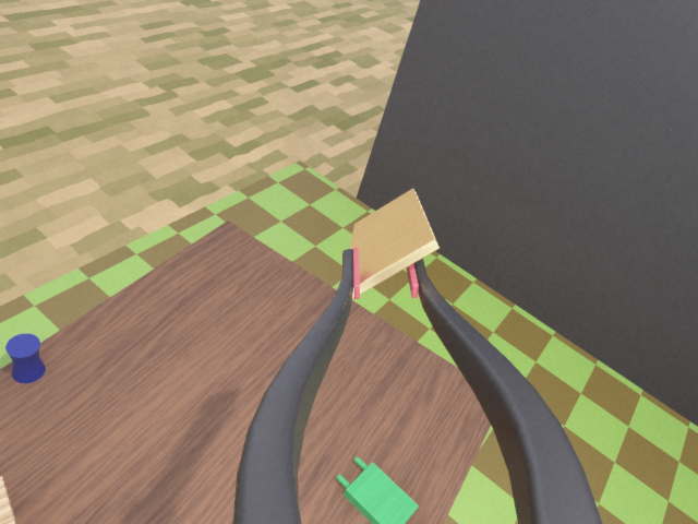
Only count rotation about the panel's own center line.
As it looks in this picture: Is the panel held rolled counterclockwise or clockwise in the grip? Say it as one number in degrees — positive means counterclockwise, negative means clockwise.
31
